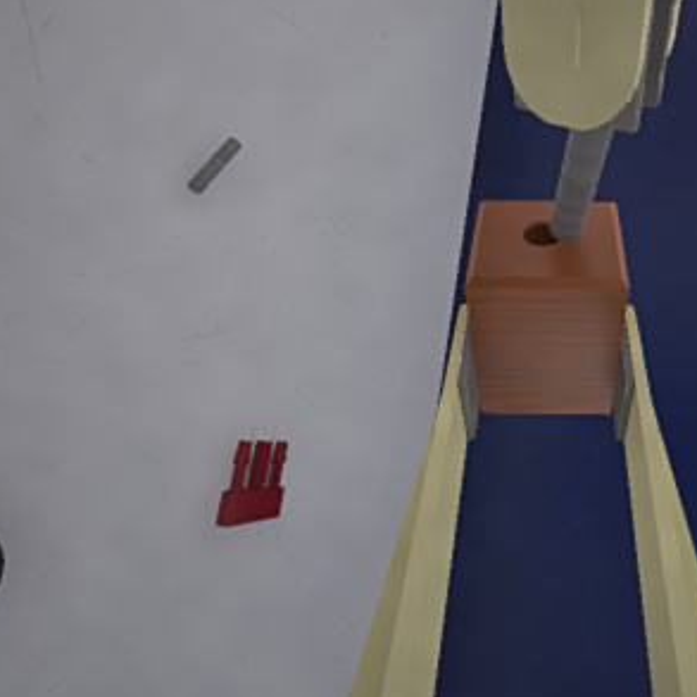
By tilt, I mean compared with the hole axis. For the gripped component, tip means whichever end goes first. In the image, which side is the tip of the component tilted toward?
Left
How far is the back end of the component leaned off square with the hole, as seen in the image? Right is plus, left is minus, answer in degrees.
8°
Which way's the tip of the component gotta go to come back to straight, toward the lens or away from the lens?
Toward
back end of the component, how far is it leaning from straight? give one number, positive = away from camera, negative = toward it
-16°
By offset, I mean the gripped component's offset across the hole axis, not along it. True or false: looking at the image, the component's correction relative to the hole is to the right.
False
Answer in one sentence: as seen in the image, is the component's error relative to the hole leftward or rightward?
Its error is rightward.
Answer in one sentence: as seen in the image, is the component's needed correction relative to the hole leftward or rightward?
Its needed correction is leftward.
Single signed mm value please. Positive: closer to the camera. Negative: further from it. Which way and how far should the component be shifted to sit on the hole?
-2.0
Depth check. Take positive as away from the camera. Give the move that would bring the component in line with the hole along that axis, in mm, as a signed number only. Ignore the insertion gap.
+2.0
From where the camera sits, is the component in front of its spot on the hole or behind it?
in front
